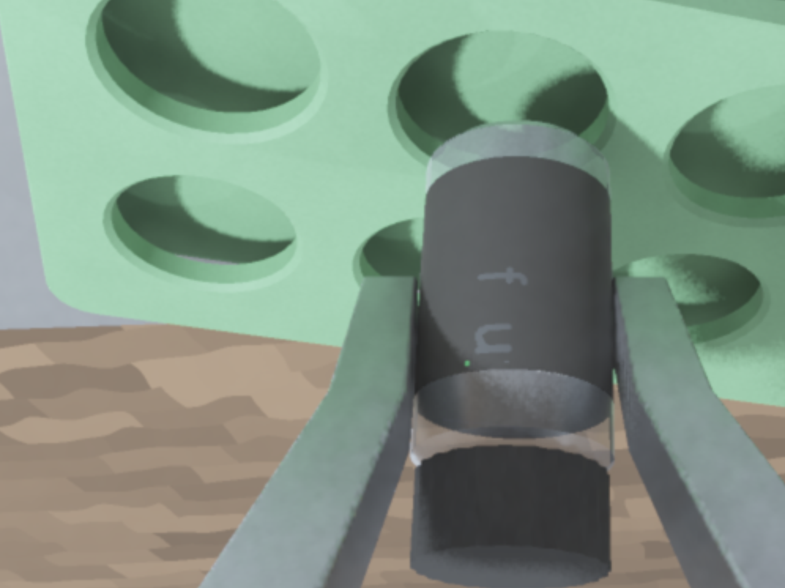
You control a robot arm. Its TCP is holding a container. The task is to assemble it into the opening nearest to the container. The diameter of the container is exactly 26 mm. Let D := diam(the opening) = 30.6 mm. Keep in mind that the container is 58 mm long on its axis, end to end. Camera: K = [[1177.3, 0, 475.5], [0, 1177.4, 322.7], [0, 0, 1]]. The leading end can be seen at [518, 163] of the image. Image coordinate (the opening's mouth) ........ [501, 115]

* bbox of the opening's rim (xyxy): [395, 37, 609, 182]
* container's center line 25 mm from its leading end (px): [515, 323]
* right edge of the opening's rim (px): [609, 117]
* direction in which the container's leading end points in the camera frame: [0.03, -0.91, 0.41]
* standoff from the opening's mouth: 5 mm
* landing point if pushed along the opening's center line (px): [518, 135]
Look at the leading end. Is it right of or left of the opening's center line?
right
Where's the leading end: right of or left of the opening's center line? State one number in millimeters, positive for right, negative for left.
3
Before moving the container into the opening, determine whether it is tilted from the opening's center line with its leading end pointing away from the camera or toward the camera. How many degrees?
toward, 7.7°
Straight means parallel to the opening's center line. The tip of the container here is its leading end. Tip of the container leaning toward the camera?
Yes
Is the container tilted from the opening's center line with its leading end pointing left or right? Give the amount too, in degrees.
0.0°
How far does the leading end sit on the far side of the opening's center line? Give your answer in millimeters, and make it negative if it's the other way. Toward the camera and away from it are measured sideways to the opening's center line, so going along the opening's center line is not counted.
4
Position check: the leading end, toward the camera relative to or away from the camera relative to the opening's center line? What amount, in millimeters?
away, 4 mm
